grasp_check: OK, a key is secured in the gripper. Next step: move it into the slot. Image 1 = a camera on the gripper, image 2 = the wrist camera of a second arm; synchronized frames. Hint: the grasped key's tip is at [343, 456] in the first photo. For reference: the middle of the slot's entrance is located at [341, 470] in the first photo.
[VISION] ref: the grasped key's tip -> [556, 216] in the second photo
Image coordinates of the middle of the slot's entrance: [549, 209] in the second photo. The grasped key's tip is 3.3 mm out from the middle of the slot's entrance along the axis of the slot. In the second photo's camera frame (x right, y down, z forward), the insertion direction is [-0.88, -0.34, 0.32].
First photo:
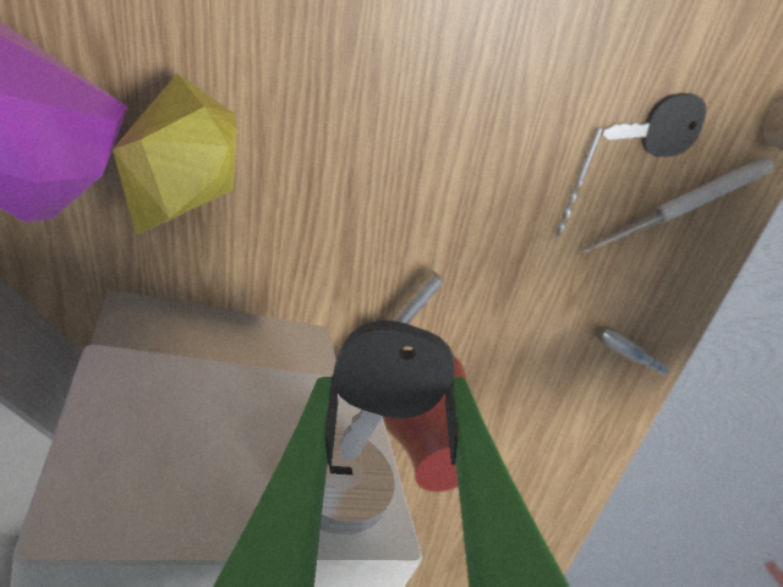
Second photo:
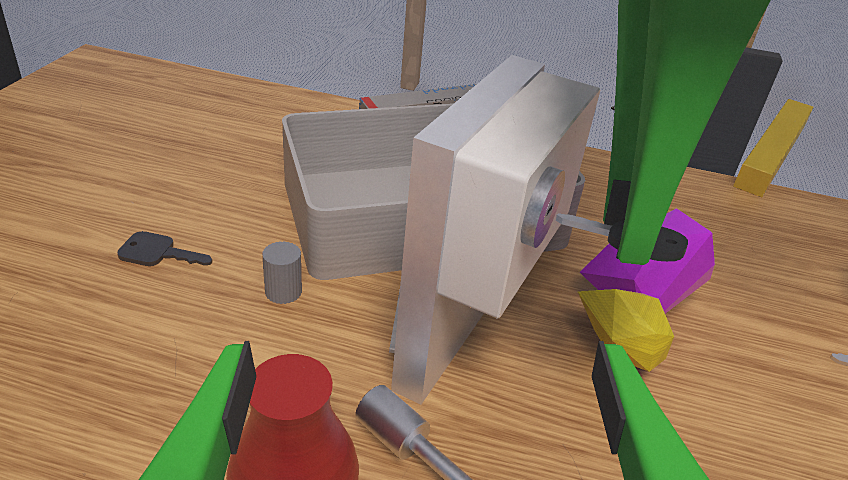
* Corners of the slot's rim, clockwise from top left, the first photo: [328, 465], [351, 466], [353, 475], [330, 473]
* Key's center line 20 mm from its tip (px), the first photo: [371, 409]
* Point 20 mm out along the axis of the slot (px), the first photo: [366, 417]
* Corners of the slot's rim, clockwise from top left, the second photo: [553, 202], [551, 208], [546, 216], [547, 210]
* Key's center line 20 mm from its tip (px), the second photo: [609, 230]
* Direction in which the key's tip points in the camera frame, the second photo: [-0.88, -0.26, 0.39]
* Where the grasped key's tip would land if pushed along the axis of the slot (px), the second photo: [548, 214]
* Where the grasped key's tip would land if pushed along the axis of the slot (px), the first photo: [340, 464]
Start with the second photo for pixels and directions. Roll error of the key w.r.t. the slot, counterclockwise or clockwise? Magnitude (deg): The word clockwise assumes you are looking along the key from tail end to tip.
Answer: 13° clockwise
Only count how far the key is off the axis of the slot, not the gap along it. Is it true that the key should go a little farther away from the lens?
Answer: No
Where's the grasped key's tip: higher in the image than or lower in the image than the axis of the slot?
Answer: Lower
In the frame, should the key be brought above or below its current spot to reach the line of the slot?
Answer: Above
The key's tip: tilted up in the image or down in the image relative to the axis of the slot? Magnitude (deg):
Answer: 5° down
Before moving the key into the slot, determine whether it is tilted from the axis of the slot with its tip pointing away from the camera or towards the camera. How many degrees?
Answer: 4° away
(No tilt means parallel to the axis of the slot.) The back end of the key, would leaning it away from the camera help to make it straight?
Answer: Yes
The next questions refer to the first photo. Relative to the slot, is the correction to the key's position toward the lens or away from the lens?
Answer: Toward the lens
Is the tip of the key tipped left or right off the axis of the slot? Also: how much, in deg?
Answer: 3° left
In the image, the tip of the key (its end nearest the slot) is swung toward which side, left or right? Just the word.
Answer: left
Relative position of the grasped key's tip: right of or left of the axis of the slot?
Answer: Left
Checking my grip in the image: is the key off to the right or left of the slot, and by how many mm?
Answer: Left, 1.0 mm
